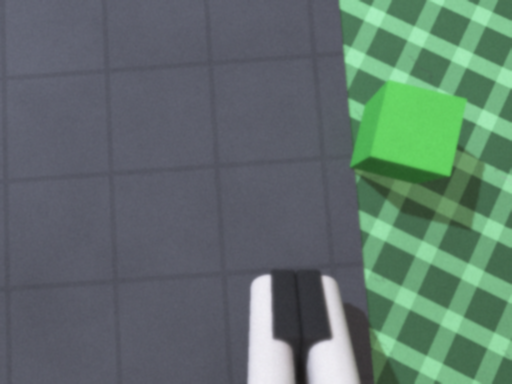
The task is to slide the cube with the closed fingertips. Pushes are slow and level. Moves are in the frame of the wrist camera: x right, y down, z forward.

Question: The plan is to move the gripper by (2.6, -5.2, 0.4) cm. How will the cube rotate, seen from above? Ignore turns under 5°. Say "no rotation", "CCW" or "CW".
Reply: CW
